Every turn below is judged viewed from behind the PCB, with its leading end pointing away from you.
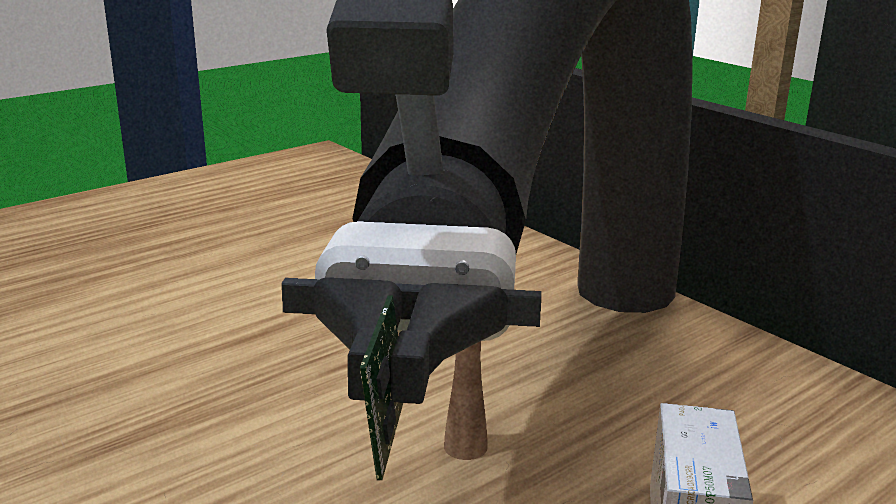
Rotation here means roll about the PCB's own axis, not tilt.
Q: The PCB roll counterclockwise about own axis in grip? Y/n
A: No

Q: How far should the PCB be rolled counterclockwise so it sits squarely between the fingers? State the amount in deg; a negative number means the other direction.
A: 7.0
